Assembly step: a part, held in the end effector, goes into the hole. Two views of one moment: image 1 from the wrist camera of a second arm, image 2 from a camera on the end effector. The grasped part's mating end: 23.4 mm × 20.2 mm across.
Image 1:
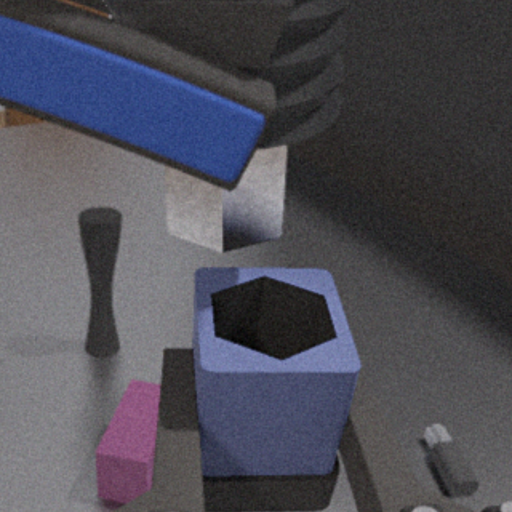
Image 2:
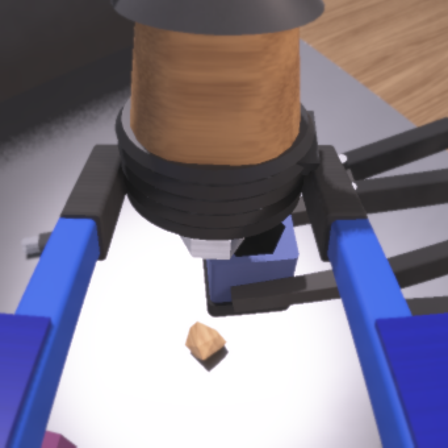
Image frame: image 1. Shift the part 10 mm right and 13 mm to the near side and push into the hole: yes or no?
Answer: No. Tilt the part's rear end 2° right, pivoting on its tip. Twist it 7° counterclockwise, as seen from its rear end. Then make that move, and slide it straight in.

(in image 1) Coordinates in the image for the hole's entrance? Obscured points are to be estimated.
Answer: (272, 314)

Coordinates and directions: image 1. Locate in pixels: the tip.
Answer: (225, 220)

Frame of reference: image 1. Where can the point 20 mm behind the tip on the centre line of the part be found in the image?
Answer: (226, 120)

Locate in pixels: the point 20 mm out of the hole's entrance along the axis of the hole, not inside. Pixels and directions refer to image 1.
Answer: (284, 217)

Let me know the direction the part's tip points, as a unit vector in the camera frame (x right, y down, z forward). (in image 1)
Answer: [0.04, 0.72, 0.70]

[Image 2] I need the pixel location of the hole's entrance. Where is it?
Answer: (250, 229)

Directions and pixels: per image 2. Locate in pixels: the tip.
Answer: (211, 233)

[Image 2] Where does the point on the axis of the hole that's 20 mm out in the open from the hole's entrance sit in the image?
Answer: (254, 192)

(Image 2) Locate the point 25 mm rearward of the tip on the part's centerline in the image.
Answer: (213, 184)

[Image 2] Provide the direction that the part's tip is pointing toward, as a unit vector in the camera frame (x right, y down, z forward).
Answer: [0.00, 0.68, 0.73]

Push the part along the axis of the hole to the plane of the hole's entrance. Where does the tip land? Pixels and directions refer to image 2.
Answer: (211, 251)

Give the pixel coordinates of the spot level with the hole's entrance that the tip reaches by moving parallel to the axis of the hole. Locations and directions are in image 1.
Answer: (222, 269)

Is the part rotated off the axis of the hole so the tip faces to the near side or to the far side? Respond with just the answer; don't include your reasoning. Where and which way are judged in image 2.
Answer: far side

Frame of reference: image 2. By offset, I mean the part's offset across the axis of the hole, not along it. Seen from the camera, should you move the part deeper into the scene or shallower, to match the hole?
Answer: Deeper

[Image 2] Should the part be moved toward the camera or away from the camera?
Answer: away from the camera

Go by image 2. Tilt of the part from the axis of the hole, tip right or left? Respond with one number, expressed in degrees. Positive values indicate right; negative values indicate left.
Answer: -1
